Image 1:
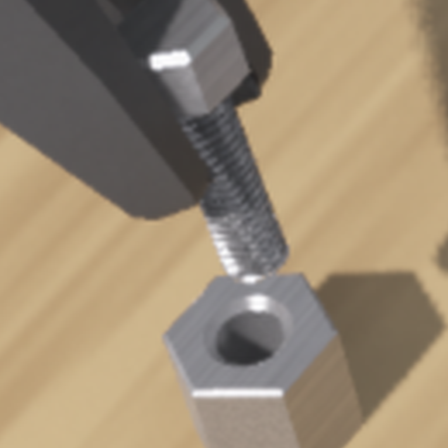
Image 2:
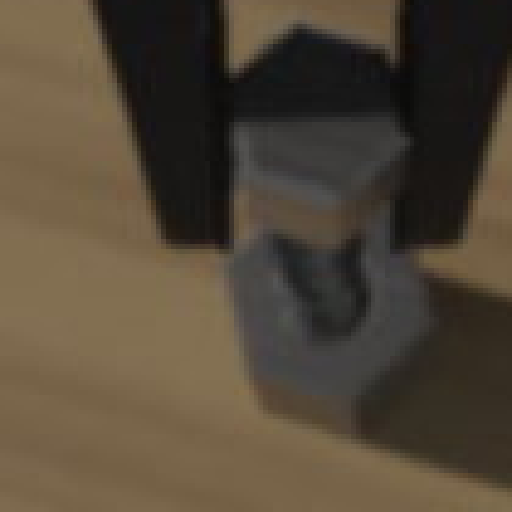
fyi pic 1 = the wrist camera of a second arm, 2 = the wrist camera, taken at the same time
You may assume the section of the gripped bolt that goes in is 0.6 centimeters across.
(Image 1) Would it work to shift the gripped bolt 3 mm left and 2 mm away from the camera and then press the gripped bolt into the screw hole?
Not yet. Tilt the gripped bolt's back end 3 degrees right and 7 degrees towards the camera, pivoting on its leading end. Then make that move, and guide it straight in.
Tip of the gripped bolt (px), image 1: (257, 260)
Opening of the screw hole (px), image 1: (247, 331)
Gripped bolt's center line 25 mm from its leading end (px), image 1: (169, 36)
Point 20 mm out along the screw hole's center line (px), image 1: (198, 180)
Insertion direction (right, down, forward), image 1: [0.24, 0.66, 0.72]
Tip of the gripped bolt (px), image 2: (315, 299)
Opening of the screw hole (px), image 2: (326, 292)
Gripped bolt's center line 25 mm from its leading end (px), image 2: (316, 119)
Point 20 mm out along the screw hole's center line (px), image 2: (304, 203)
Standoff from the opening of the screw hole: 10 mm
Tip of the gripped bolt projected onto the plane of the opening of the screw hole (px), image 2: (326, 338)
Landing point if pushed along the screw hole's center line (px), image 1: (281, 336)

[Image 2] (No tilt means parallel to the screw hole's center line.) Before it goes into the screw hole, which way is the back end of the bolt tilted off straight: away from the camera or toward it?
The back end is tilted 5° away from the camera.

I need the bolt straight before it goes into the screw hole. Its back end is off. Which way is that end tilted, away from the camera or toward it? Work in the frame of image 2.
Away from the camera.
